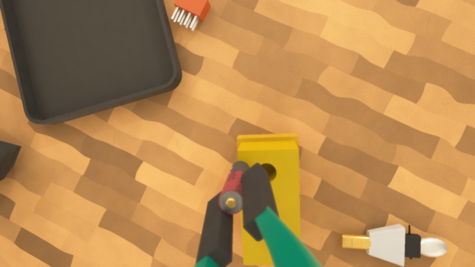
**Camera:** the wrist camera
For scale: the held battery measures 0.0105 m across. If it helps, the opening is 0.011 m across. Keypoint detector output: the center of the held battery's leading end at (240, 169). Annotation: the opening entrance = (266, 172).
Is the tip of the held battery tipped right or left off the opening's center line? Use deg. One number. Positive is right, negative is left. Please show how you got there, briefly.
Tip at (240, 169)
30 mm back along its center line: (234, 189)
If it were straight, that would be at (234, 189)
The difference has a component of 0.0 px left
At about 2.25 px/mm, that's 0.0 / 2.25 = 0.0 mm
Its back end leans asin(0.0 / 30) = 0° that way
=> 0
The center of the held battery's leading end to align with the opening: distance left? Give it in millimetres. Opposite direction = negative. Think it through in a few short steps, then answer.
Tip at (240, 169), opening at (266, 172)
Gap along the axis ≈ 0.4 mm
Pushed straight in, it lands at (240, 169)
Its miss has a component of 26.0 px left
Scale that way ≈ 1.83 px/mm
Offset = 26.0 / 1.83 = 14.2 mm
=> -14.2
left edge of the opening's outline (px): (256, 171)
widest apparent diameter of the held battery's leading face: 18 px
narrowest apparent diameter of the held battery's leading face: 18 px
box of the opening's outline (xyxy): [256, 163, 276, 182]
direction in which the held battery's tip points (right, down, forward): [0.10, -0.17, 0.98]
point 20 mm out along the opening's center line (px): (266, 185)
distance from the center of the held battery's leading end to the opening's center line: 14.2 mm
